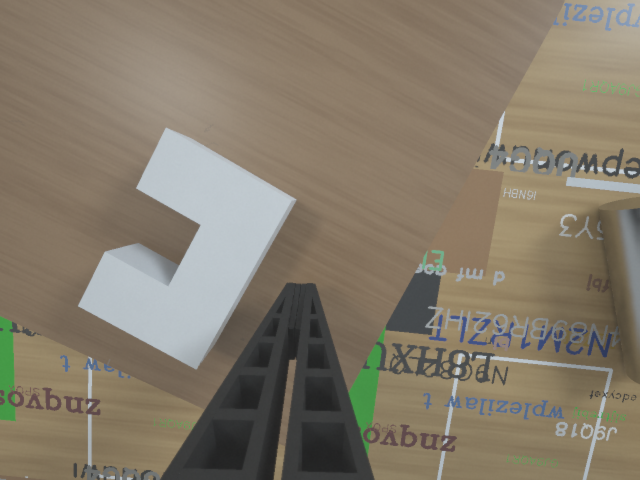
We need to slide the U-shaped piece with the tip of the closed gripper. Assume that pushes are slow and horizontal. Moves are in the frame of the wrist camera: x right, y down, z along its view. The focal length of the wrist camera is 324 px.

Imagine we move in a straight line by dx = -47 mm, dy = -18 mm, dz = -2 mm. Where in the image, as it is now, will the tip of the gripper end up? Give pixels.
(202, 259)

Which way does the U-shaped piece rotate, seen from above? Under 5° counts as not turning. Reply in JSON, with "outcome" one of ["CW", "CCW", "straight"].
{"outcome": "straight"}

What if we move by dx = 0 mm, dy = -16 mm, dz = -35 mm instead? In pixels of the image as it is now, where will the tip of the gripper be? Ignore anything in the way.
(295, 271)

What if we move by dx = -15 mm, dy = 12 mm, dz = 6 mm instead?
(272, 319)
